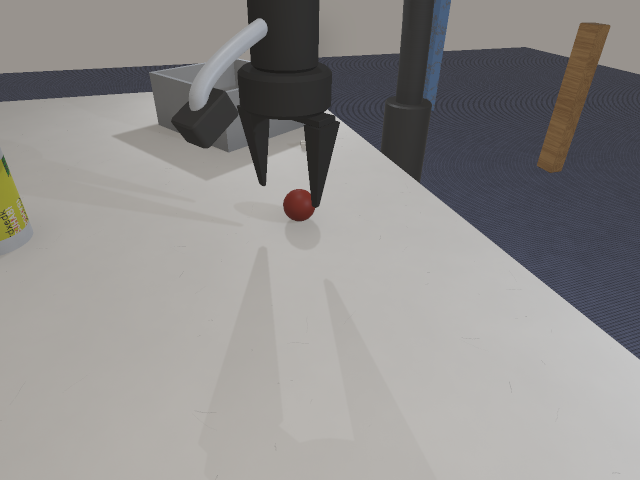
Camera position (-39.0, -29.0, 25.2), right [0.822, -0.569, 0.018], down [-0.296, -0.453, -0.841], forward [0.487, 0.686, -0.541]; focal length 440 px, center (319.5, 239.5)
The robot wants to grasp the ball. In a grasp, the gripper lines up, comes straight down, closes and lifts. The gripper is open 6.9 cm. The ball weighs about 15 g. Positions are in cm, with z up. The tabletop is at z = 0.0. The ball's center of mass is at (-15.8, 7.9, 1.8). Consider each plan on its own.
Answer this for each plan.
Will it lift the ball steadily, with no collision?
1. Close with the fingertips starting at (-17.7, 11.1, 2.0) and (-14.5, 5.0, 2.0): Yes.
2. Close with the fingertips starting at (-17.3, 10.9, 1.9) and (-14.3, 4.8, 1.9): Yes.
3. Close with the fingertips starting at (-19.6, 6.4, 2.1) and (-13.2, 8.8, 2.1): Yes.
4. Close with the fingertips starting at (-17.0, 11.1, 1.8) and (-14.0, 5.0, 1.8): Yes.
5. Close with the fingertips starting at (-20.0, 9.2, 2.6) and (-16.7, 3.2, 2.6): No.
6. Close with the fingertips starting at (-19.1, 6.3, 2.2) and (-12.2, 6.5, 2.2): No.
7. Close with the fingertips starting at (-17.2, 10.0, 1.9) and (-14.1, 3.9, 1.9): Yes.
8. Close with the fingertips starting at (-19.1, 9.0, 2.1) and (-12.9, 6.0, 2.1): Yes.
